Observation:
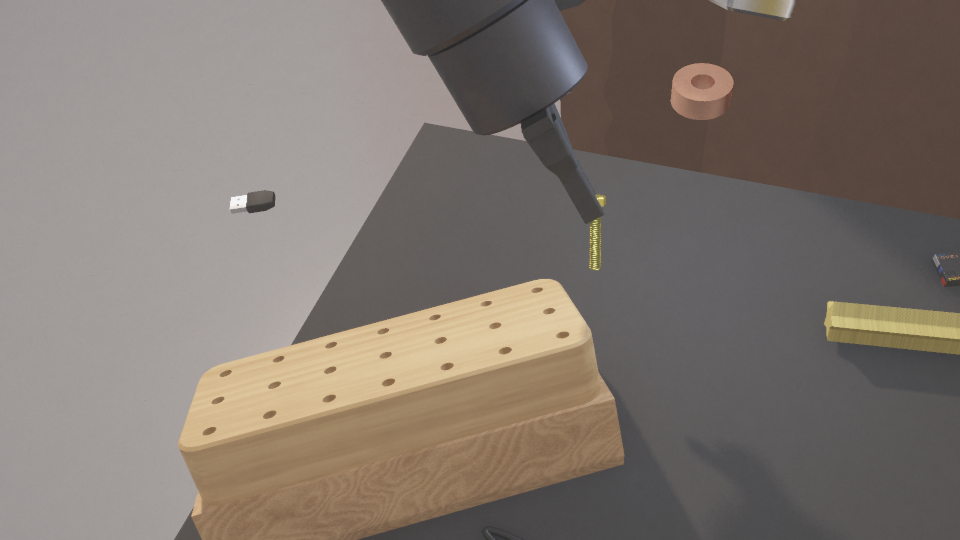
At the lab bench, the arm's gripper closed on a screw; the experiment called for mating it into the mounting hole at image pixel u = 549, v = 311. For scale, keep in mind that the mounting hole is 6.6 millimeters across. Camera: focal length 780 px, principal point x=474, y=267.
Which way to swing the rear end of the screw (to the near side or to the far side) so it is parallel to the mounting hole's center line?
Near side
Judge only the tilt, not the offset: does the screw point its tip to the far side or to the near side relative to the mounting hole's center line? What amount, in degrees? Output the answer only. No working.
Near side, 7 deg
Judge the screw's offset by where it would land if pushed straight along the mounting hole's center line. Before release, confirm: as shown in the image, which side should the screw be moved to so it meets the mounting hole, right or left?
Left
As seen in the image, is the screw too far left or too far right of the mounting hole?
Too far right
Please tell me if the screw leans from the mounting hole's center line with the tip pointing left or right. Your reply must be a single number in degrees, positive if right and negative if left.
-10
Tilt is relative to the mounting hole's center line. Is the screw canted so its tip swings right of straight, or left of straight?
Left
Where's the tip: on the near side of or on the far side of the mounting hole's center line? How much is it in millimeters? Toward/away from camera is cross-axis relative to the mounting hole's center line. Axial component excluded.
Far side, 19.8 mm
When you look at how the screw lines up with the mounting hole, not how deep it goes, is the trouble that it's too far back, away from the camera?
Yes
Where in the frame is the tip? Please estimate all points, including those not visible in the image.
x=595, y=268
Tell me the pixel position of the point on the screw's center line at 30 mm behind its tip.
x=595, y=213
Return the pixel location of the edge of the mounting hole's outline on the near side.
x=549, y=314
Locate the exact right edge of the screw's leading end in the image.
x=600, y=268
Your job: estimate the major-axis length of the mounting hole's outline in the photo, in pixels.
13 px
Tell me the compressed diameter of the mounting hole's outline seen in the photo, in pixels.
6 px
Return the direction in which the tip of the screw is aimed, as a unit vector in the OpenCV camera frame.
[0.04, 0.96, 0.29]
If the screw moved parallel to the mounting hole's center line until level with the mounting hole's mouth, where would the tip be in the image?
x=597, y=284
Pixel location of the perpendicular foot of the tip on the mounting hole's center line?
x=545, y=294
